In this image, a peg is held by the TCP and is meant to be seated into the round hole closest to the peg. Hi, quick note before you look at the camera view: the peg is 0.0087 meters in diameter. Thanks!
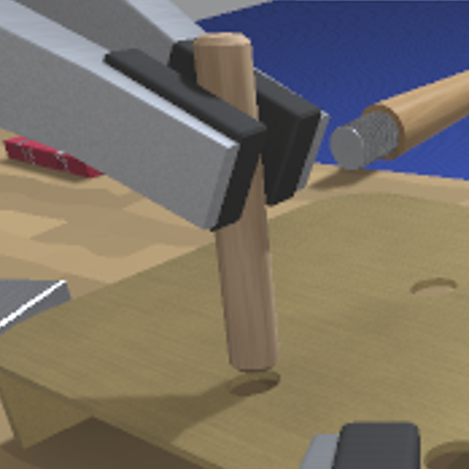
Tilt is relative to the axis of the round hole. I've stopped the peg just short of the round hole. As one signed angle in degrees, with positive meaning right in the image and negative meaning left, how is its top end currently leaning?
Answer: 6°

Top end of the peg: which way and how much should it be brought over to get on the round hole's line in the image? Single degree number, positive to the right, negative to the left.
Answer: -6°

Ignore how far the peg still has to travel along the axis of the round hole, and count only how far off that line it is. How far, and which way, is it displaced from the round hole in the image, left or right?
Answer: 1.0 mm right

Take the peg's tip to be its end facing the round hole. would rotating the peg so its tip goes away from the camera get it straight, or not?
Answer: yes
